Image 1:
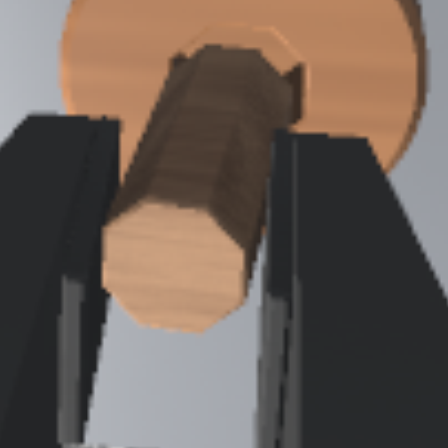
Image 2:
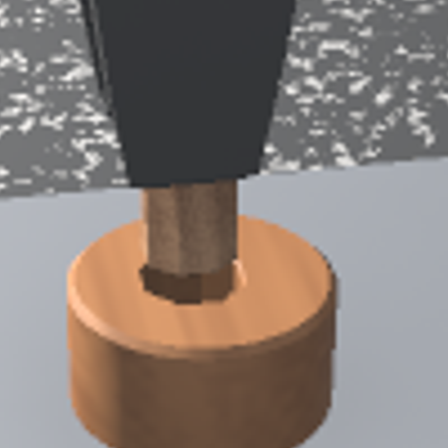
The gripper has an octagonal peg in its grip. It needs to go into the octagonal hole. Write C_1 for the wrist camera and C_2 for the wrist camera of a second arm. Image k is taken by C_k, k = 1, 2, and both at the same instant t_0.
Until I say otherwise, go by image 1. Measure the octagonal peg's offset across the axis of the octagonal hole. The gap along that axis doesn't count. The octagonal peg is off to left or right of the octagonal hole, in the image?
Left
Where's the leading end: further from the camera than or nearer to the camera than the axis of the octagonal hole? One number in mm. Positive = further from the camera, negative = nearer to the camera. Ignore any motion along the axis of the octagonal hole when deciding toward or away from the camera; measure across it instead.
0.2
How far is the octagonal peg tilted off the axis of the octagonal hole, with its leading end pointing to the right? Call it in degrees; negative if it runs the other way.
6
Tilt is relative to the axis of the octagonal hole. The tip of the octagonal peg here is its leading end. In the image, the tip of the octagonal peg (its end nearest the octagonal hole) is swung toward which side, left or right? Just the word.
right
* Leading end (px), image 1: x=229, y=102
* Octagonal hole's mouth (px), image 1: x=238, y=89
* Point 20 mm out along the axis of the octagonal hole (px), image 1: x=231, y=174
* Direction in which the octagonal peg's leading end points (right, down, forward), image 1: [0.24, -0.37, 0.90]
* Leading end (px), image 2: x=189, y=256
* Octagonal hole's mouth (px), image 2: x=192, y=275
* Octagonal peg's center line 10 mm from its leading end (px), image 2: x=188, y=193
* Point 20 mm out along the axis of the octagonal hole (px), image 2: x=192, y=156
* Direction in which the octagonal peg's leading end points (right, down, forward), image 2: [0.07, 0.90, 0.44]
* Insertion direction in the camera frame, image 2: [0.05, 0.85, 0.53]
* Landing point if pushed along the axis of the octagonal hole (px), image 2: x=189, y=272
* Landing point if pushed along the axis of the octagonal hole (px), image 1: x=230, y=90
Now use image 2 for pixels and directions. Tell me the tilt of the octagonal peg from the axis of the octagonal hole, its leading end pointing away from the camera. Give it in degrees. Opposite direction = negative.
-6
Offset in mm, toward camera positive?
-0.8 mm
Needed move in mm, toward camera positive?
0.8 mm
